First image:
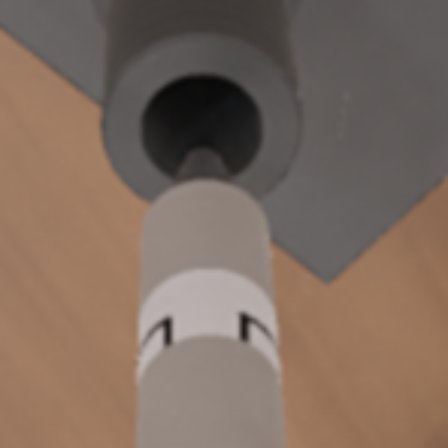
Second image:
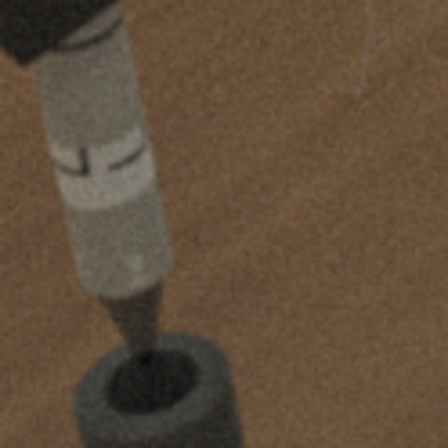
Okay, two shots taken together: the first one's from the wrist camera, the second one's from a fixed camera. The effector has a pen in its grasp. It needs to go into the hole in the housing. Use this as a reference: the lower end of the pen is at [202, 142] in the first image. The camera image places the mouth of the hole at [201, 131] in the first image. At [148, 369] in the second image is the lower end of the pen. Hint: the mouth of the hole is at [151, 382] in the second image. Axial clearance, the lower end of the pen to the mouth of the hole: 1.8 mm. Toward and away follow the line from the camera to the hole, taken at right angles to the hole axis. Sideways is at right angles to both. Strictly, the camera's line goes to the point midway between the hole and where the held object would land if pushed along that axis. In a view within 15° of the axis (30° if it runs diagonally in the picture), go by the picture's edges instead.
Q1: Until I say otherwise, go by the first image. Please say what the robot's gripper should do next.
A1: It's lined up and straight, so slide it straight in.

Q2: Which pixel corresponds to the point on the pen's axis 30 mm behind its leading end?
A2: [208, 365]

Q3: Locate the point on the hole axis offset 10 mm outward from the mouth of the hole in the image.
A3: [204, 195]

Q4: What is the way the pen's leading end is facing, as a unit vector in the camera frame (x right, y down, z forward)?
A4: [-0.03, -0.67, 0.74]

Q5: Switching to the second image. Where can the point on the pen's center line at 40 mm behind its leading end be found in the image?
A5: [83, 65]

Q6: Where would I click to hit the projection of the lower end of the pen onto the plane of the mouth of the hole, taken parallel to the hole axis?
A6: [151, 382]

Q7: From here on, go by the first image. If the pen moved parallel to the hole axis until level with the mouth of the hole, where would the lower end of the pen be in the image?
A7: [201, 131]
